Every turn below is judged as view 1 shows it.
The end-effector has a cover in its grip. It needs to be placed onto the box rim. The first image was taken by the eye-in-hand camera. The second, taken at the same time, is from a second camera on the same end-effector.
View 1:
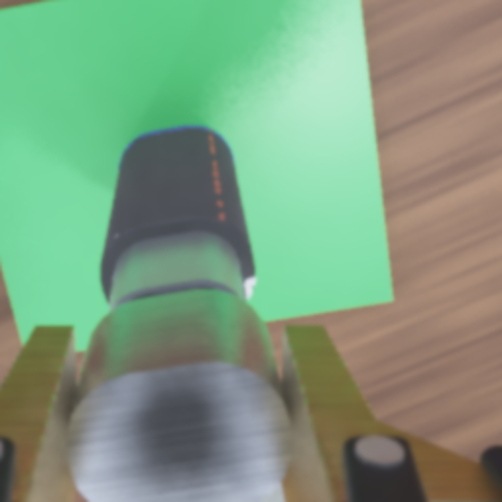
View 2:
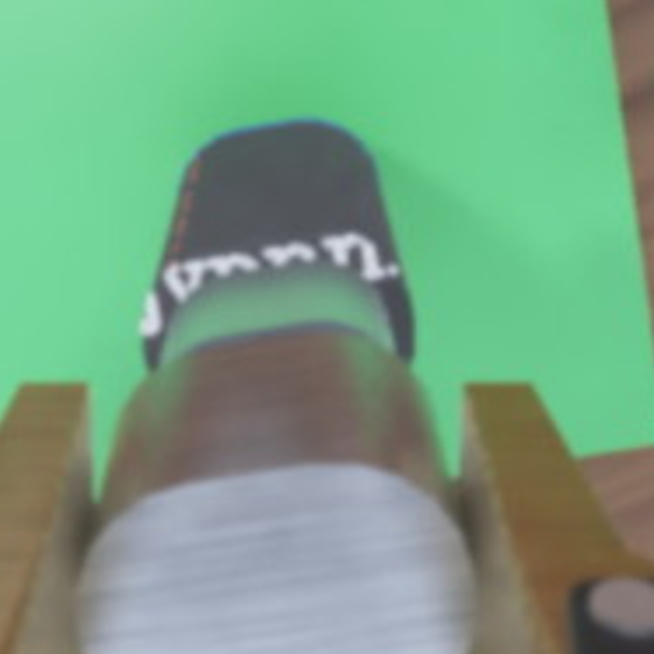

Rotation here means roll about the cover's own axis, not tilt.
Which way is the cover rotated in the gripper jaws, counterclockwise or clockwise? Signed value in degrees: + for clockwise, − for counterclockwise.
-10

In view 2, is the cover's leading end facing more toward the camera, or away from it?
Away

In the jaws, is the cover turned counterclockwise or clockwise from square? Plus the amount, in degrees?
Counterclockwise, 10 degrees
